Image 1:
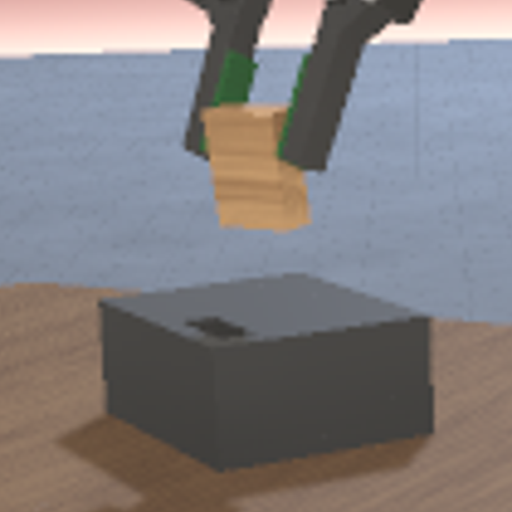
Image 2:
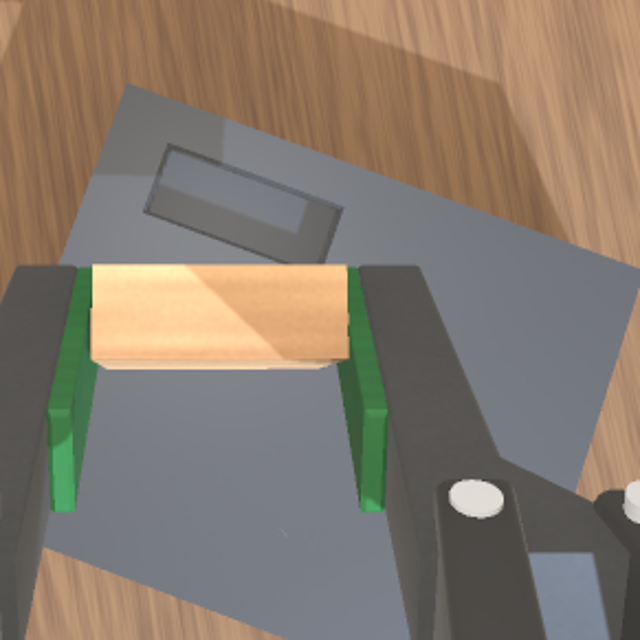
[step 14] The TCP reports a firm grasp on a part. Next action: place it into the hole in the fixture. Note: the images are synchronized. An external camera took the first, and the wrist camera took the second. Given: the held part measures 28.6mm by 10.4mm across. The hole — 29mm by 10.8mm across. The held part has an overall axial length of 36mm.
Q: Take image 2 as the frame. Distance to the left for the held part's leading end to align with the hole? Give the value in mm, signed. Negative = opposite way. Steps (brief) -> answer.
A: Lower end at (212,330), hole at (243,209)
Gap along the axis ≈ 29.1 mm
Pushed straight in, it lands at (211,319)
Its miss has a component of 31.6 px to the left
Scale that way ≈ 6.26 px/mm
Offset = 31.6 / 6.26 = 5.0 mm
Answer: -5.0
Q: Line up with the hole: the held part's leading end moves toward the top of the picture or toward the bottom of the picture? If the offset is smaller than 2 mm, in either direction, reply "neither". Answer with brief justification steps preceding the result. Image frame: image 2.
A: Lower end at (212,330), hole at (243,209)
Gap along the axis ≈ 29.1 mm
Pushed straight in, it lands at (211,319)
Its miss has a component of 109.9 px toward the bottom of the picture
Scale that way ≈ 6.33 px/mm
Offset = 109.9 / 6.33 = 17.4 mm
Answer: Up
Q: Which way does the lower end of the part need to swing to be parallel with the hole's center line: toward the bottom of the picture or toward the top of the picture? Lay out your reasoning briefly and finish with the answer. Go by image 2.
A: Lower end at (212,330)
30 mm back along its center line: (218,314)
If it were straight, that would be at (212,345)
The difference has a component of 30.2 px toward the top of the picture
At about 8.83 px/mm, that's 30.2 / 8.83 = 3.4 mm
Its rear end leans asin(3.4 / 30) = 7° that way, so its lower end points toward the bottom of the picture
Answer: Up
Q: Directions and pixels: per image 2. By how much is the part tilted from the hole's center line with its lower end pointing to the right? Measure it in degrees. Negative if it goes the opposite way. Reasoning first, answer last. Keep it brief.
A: Lower end at (212,330)
30 mm back along its center line: (218,314)
If it were straight, that would be at (212,345)
The difference has a component of 6.3 px to the right
At about 8.67 px/mm, that's 6.3 / 8.67 = 0.7 mm
Its rear end leans asin(0.7 / 30) = 1° that way, so its lower end points to the left
Answer: -1
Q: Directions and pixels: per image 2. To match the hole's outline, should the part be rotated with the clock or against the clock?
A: with
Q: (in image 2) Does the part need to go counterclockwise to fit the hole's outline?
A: No
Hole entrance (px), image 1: (217,327)
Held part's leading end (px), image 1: (265,224)
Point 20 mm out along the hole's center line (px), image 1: (213,261)
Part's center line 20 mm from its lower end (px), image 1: (255,159)
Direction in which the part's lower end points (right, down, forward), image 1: [0.13, 0.95, 0.28]
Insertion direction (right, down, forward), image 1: [0.04, 0.98, 0.22]
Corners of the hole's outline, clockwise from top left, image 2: (170,147), (339,208), (317,272), (146,210)
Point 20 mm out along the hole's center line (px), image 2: (246,205)
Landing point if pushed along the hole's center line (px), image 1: (269,318)
